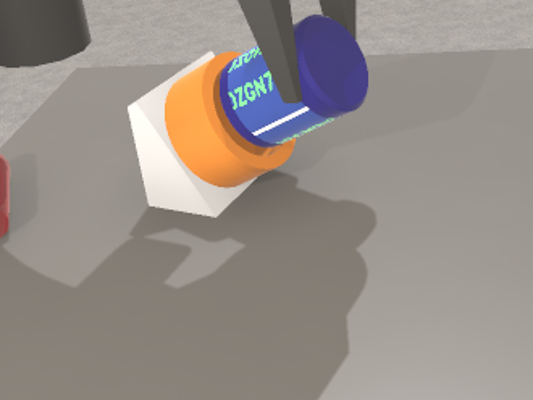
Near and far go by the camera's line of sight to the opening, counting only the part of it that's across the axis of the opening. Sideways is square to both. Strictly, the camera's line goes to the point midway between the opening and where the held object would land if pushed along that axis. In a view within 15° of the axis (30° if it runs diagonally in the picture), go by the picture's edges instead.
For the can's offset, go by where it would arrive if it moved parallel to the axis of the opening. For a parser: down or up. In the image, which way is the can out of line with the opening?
up
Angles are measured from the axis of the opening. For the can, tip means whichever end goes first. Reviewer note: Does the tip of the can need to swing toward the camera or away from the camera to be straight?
The tip needs to swing 3° toward the camera.
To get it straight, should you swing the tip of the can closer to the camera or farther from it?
closer
